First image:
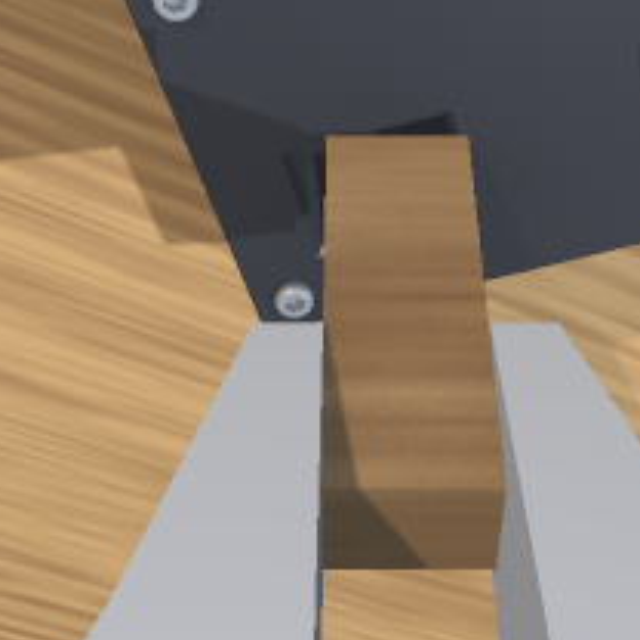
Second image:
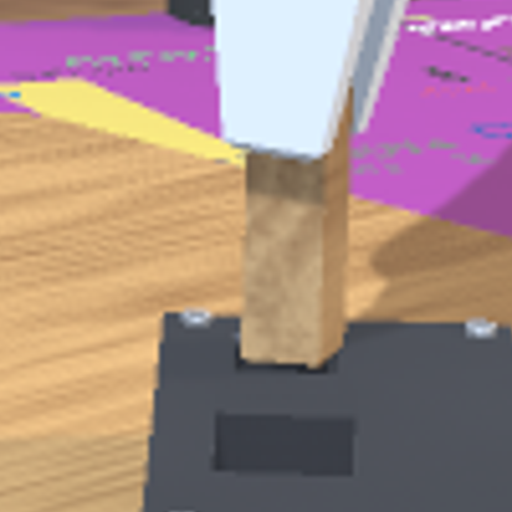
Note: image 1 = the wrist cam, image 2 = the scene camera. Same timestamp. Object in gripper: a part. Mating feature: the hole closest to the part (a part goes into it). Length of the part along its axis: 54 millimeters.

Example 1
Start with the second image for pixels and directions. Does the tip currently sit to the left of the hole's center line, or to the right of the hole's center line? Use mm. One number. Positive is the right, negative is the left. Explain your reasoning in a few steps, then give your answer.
Tip at [292, 351], hole at [283, 352]
Gap along the axis ≈ 0.8 mm
Pushed straight in, it lands at [292, 356]
Its miss has a component of 9.2 px to the right
Scale that way ≈ 6.5 px/mm
Offset = 9.2 / 6.5 = 1.4 mm
Answer: 1.4
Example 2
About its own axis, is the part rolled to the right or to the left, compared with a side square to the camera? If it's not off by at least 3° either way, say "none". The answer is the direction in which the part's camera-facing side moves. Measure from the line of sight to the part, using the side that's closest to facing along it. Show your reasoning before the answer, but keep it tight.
Across its tip, its midline runs from [254, 347] to [331, 354]
Square to the camera, that would run from [253, 349] to [332, 352]
So it's rolled about 14° to the left
Answer: Left
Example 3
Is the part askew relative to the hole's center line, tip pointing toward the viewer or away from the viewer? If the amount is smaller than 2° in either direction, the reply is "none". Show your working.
If it were straight, the part would be seen about 74° from end-on
It's seen about 77° from end-on
Its back end leans 77 - 74 = 3° away from the viewer, so its tip points toward the viewer
Answer: Toward
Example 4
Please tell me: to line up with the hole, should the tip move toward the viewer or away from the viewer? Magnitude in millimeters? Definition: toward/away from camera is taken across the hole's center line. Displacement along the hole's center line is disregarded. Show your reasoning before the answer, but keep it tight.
The second image: tip at [292, 351], hole at [283, 352]
The first image: tip at [395, 177], hole at [382, 186]
Let g be the gap along the axis, d the offset away from the second image's camera, and s the offset to the right in the second image
s ≈ 1.4 mm
In the second image it looks 0.2 mm out along the axis: 0.96 g + 0.28 d = 0.2
In the first image it looks 1.8 mm across the axis (right is positive): -0.99 d - 0.11 s = 1.8
Solving: g = 0.8 mm, d = -2.0 mm
Answer: Away, 2.0 mm
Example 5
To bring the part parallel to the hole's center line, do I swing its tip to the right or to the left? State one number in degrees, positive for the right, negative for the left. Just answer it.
-1
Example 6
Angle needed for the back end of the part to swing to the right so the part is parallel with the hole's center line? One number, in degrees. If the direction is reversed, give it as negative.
1
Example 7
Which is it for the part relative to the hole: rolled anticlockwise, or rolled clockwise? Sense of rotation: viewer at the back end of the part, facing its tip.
Clockwise
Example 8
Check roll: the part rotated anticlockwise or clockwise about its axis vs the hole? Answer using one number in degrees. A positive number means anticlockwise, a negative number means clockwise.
-15
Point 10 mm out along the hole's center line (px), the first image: [389, 236]
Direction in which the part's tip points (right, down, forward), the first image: [0.00, -0.70, 0.71]
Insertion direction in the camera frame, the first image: [-0.06, -0.68, 0.73]
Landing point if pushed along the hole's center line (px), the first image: [395, 173]
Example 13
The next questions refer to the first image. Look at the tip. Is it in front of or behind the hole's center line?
In front
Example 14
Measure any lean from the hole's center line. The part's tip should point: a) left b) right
a
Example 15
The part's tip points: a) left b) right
b
